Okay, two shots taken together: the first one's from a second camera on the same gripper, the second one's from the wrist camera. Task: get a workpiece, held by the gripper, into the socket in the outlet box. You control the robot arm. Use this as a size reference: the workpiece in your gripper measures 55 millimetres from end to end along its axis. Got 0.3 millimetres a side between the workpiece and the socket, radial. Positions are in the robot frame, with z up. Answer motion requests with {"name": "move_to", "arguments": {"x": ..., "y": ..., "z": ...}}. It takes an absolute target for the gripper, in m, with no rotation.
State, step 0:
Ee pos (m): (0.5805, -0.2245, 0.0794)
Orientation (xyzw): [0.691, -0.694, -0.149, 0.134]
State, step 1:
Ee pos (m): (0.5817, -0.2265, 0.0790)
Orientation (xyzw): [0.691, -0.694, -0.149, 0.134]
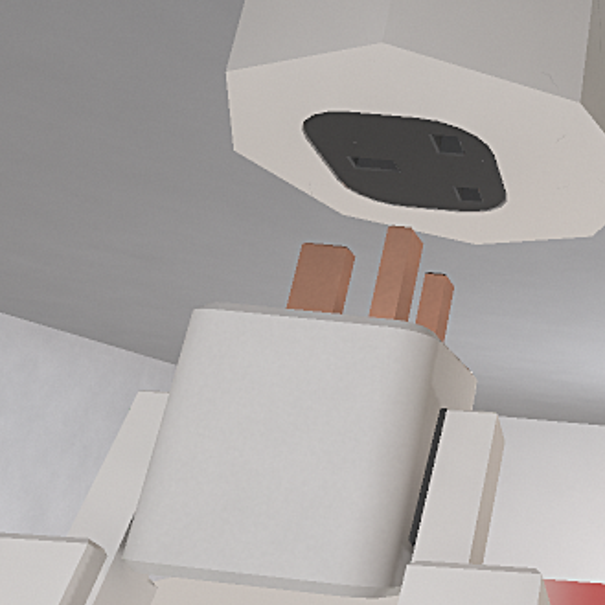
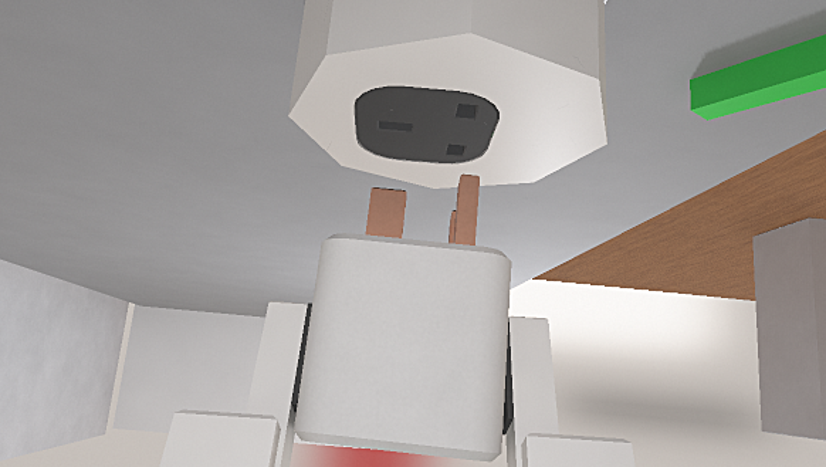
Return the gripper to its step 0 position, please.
{"name": "move_to", "arguments": {"x": 0.5805, "y": -0.2245, "z": 0.0794}}

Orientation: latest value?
[0.691, -0.694, -0.149, 0.134]
